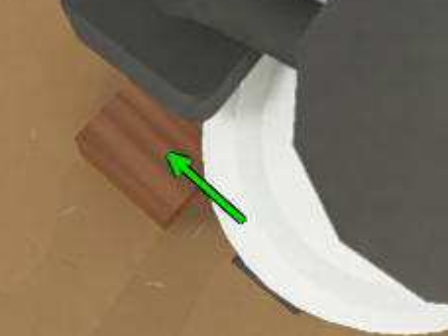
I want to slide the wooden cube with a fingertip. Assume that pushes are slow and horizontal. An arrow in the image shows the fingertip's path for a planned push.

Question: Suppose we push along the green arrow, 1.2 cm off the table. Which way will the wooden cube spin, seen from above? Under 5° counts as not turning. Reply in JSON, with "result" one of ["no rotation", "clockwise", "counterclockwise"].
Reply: {"result": "no rotation"}
